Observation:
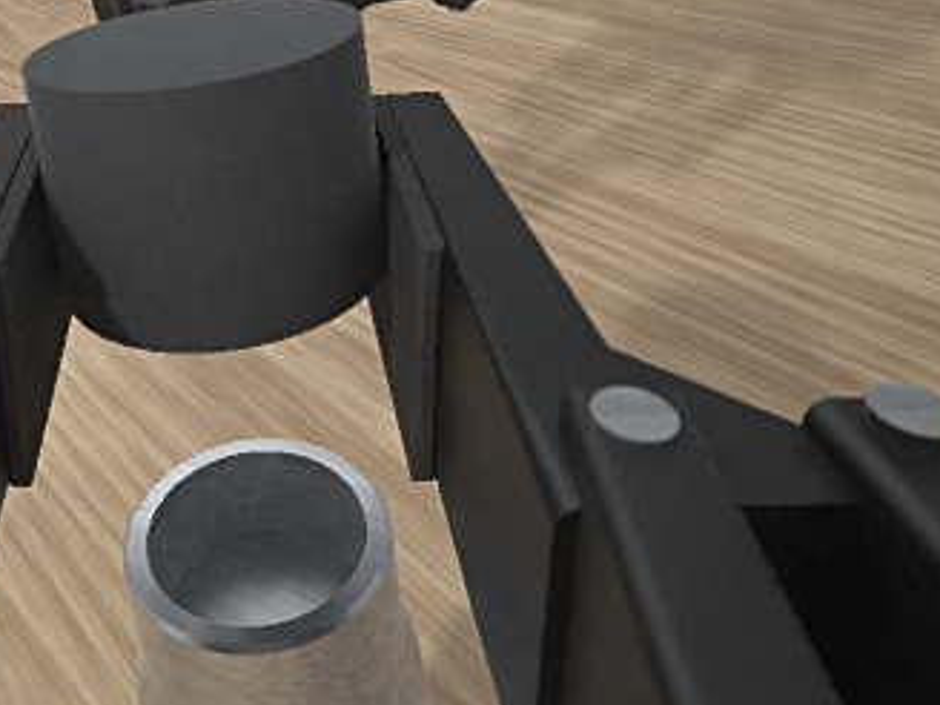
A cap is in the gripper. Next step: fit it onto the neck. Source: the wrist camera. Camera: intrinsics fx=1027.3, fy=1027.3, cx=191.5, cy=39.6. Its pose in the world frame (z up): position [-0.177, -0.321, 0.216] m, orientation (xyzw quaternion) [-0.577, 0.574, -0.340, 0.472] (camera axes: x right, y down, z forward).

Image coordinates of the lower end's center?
(226, 266)
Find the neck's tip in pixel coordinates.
(255, 529)
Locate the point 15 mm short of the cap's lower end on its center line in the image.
(204, 127)
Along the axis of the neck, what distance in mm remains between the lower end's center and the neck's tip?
26 mm
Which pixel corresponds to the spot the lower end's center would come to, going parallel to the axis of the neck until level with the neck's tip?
(259, 475)
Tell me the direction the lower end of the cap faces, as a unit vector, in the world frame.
[-0.09, -0.01, -1.00]
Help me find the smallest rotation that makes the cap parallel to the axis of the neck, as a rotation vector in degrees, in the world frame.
[1, -5, 0]
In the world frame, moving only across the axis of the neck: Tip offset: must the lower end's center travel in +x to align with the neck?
No
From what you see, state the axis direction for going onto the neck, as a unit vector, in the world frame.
[0.00, 0.00, -1.00]
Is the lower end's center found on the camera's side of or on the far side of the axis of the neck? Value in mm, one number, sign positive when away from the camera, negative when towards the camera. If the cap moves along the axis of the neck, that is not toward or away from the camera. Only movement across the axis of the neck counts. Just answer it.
7
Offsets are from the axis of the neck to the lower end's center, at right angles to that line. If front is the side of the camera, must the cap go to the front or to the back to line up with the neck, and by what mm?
To the front, 7 mm.
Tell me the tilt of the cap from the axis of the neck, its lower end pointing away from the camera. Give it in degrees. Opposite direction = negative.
-5
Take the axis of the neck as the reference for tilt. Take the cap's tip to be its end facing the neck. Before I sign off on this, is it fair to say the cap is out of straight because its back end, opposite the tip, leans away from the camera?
Yes
